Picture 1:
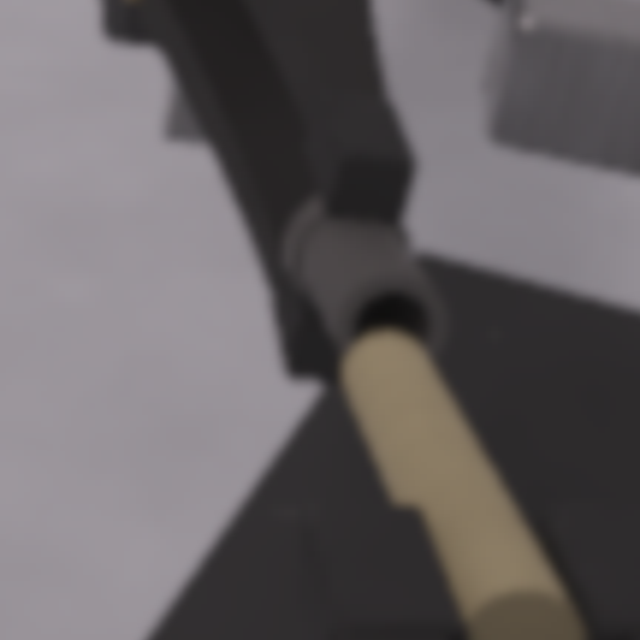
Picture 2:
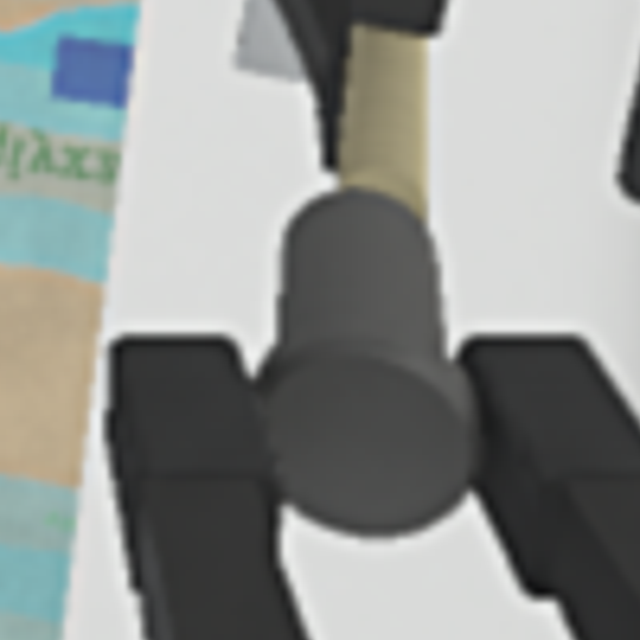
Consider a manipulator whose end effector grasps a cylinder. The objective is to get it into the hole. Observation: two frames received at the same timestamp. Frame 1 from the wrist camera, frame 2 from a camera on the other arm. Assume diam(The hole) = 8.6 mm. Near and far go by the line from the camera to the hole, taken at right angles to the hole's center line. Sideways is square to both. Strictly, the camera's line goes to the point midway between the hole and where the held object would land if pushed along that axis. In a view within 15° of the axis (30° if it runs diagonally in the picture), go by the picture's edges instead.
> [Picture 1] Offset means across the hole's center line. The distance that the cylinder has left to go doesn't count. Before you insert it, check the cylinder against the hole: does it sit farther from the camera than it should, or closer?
Closer
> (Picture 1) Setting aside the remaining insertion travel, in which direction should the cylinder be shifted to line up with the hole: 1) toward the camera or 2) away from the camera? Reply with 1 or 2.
2
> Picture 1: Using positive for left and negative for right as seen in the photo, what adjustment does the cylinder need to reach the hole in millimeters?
-2.8 mm
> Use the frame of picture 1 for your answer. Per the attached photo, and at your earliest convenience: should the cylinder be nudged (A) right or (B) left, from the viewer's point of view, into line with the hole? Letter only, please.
A
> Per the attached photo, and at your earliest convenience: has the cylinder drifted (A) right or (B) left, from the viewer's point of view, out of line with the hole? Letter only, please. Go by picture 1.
B
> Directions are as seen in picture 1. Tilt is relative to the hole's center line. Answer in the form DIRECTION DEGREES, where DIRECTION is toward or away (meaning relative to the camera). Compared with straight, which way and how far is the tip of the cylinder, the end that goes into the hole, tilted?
away 4
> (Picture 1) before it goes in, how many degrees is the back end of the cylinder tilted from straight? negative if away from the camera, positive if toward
+4°
